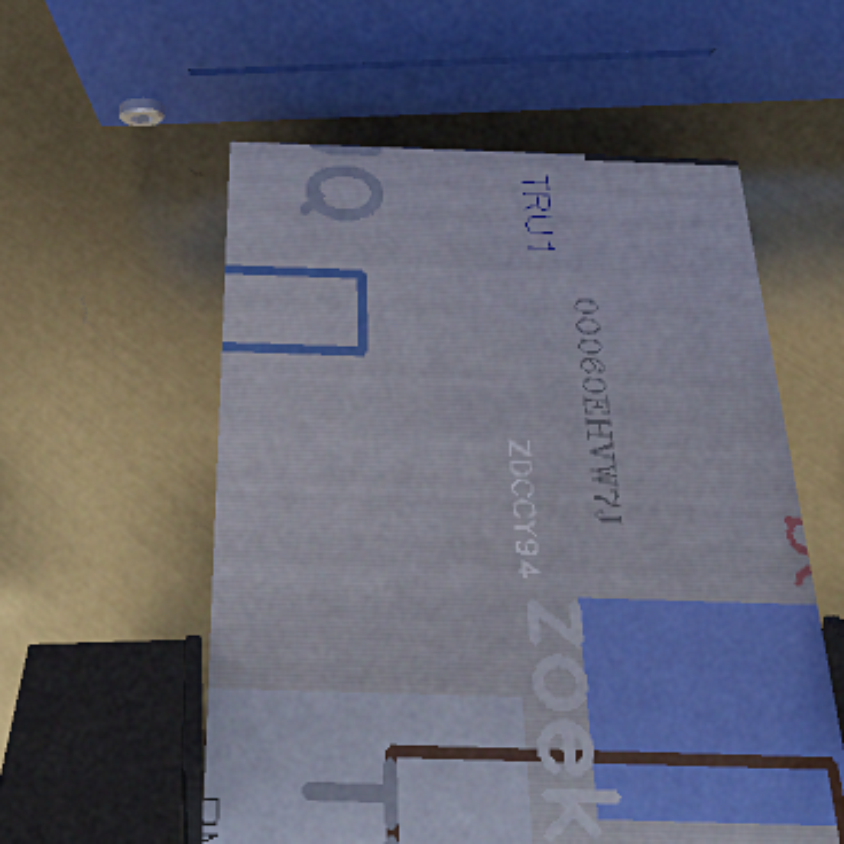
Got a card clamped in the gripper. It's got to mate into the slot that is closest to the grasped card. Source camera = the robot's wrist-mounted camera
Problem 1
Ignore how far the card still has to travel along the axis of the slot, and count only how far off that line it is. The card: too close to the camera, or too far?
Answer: Too far
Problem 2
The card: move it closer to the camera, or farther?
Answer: Closer
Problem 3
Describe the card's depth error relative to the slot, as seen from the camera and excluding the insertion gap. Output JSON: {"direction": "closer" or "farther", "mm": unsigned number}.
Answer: {"direction": "farther", "mm": 5.0}
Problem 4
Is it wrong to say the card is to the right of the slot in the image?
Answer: No
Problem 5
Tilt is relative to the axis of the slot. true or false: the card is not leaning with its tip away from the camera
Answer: false
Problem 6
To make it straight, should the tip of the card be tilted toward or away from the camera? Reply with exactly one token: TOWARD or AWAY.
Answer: TOWARD
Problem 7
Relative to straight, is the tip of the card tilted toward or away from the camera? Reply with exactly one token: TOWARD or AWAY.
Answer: AWAY
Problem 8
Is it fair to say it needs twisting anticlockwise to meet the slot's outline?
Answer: Yes
